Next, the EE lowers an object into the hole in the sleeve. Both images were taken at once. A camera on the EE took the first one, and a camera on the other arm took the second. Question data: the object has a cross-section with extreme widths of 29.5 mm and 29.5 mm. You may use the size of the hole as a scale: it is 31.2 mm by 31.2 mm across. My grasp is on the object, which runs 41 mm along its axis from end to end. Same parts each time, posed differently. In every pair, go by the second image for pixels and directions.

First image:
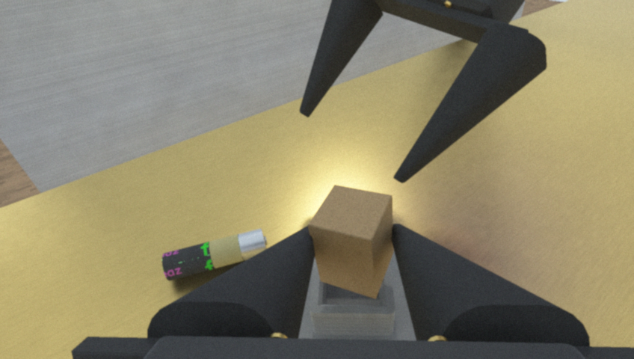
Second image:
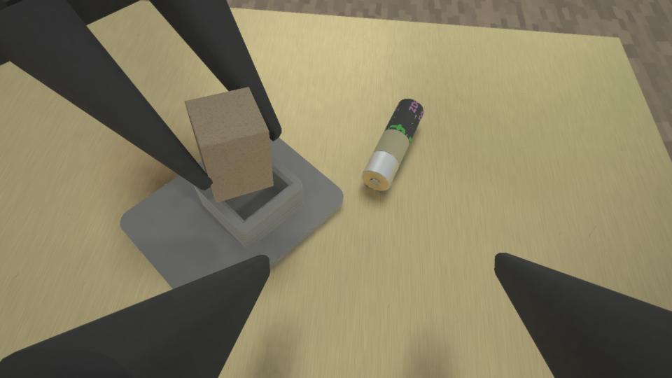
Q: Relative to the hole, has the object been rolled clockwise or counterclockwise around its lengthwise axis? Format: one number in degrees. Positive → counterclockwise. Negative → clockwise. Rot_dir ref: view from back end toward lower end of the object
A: -22

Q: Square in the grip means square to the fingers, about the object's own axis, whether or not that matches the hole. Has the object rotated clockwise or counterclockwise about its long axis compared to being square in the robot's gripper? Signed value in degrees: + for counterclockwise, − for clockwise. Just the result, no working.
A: -22

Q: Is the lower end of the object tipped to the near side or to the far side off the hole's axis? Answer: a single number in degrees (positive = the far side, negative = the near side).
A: -2

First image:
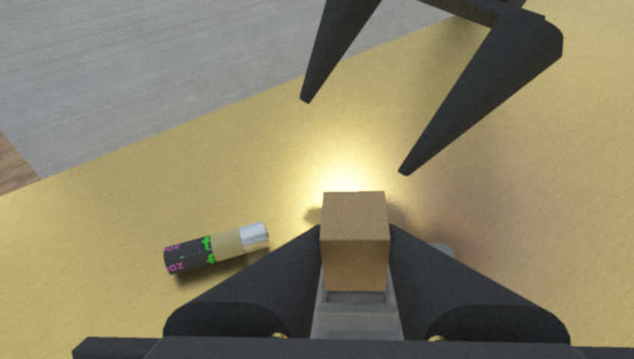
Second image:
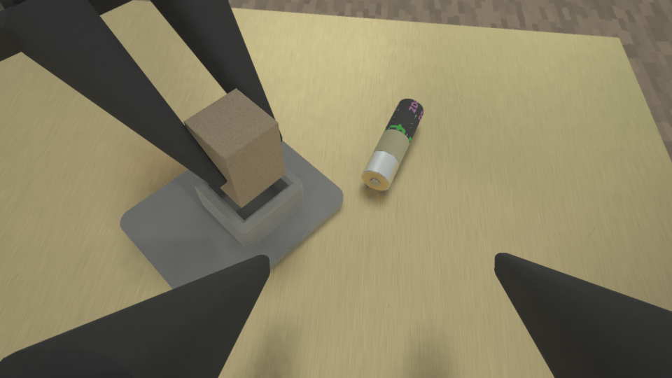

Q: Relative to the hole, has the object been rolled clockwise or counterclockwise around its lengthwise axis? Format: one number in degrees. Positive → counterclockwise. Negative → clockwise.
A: 0

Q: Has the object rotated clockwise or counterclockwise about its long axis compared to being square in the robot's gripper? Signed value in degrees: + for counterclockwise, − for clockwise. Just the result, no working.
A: 0

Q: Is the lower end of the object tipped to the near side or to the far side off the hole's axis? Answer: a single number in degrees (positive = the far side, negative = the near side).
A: 0

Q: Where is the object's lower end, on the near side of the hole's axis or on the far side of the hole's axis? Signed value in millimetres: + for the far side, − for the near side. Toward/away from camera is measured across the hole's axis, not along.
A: 0

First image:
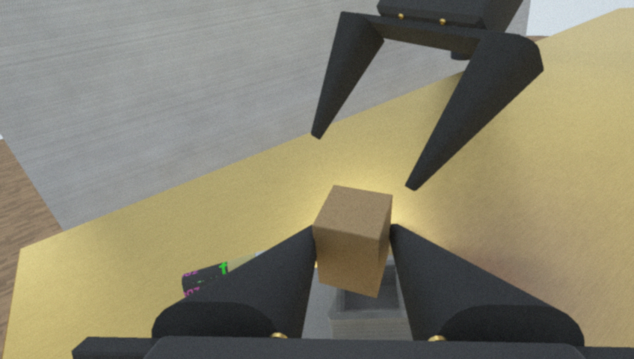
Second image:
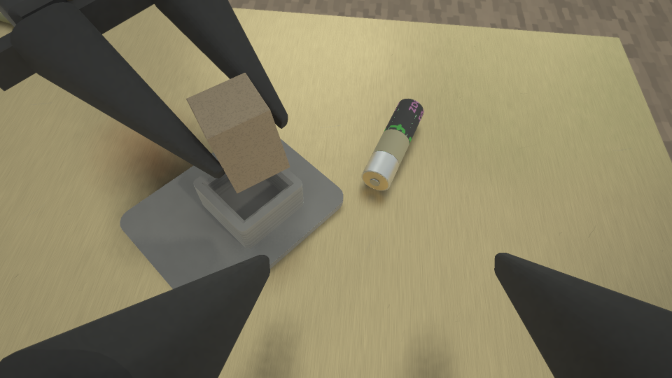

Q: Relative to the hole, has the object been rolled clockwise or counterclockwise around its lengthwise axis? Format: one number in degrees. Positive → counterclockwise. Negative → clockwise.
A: -17

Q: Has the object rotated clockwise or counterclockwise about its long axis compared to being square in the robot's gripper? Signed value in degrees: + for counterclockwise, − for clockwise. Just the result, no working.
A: -17

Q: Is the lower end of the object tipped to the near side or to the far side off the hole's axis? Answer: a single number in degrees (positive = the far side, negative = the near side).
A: -4

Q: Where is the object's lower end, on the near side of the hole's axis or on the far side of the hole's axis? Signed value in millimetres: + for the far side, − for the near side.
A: 3
